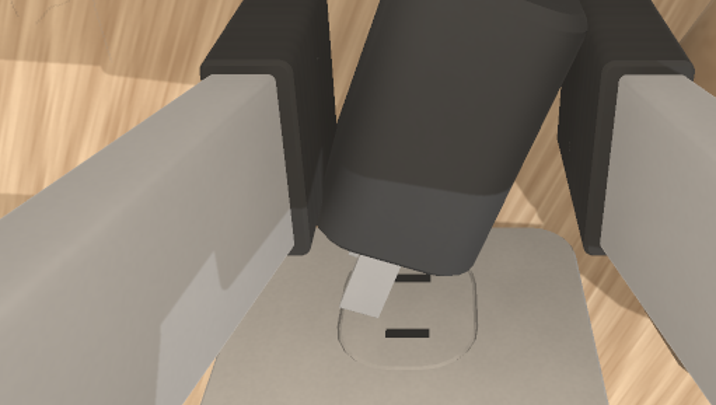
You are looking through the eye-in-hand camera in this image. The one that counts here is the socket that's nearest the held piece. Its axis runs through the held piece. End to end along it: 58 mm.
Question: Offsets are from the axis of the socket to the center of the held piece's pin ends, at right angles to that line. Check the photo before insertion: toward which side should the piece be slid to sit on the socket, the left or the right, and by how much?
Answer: The right, 7 mm

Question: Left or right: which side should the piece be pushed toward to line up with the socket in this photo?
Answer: right

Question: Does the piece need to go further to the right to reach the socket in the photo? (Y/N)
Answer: Y

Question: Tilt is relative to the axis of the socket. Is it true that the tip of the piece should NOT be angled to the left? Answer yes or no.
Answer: yes

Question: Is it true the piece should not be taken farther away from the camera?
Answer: Yes

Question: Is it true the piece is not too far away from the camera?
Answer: No

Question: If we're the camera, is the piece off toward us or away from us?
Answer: away from us
